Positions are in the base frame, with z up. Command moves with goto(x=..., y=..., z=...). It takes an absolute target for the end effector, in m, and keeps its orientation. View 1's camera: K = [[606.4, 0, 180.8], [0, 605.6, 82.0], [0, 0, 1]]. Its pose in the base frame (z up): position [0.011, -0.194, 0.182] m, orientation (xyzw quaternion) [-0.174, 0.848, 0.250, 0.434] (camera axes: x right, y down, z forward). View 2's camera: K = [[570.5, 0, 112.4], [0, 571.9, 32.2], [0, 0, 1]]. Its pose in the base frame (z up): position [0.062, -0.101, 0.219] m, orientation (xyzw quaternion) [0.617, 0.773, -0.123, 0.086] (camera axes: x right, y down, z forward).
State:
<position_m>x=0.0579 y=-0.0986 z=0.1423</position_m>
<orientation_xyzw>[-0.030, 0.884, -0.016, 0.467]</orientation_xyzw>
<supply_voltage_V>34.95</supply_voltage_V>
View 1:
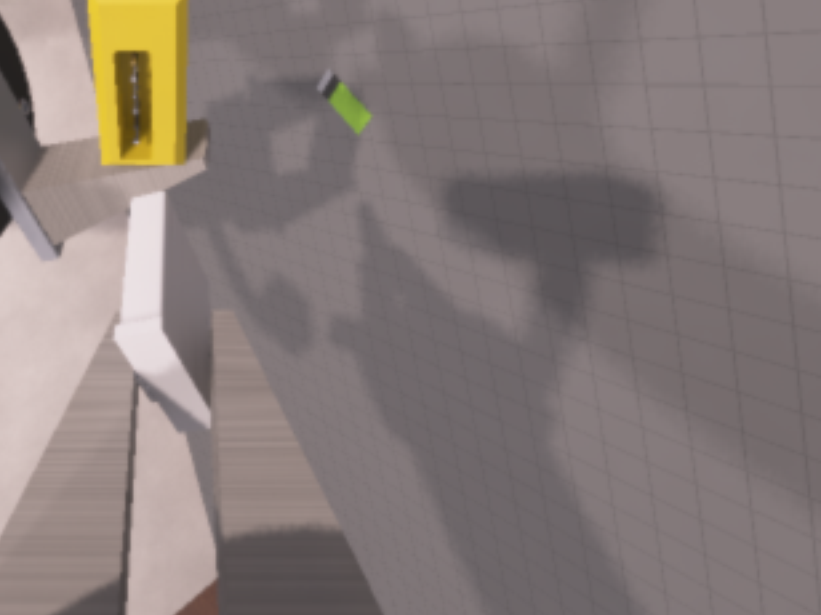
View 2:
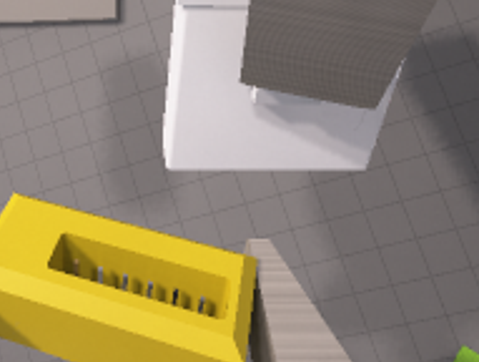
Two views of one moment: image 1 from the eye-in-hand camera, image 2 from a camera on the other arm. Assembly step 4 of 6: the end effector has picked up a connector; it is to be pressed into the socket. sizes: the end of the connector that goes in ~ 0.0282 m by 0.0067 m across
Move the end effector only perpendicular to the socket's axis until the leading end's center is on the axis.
goto(x=0.0631, y=-0.1131, z=0.1499)
